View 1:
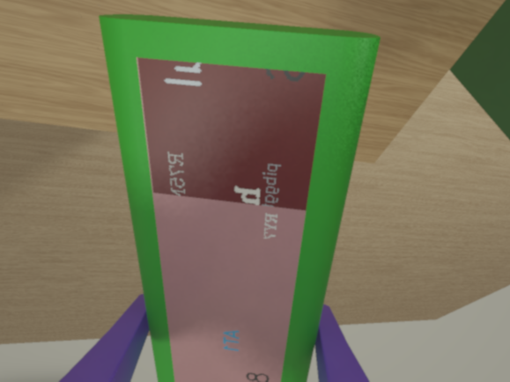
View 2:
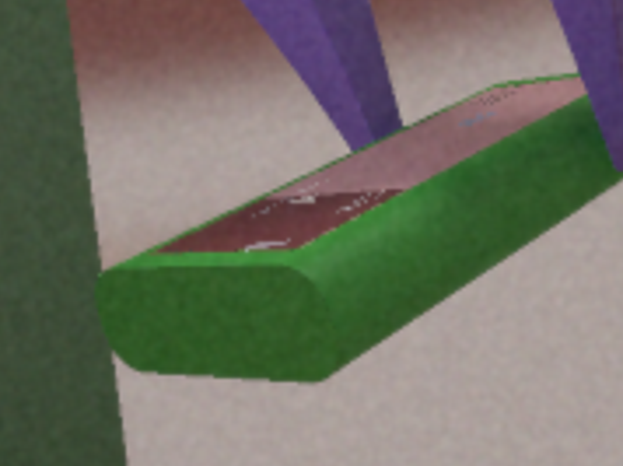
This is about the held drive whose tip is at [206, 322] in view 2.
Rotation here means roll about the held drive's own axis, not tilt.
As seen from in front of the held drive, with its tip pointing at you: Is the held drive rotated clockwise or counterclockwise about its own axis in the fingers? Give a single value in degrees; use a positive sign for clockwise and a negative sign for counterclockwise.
+5

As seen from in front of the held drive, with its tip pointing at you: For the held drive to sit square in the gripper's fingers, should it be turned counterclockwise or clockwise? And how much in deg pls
5° counterclockwise

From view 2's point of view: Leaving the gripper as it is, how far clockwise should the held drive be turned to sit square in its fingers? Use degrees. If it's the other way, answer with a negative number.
-5

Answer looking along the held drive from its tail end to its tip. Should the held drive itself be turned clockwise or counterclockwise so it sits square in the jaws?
clockwise
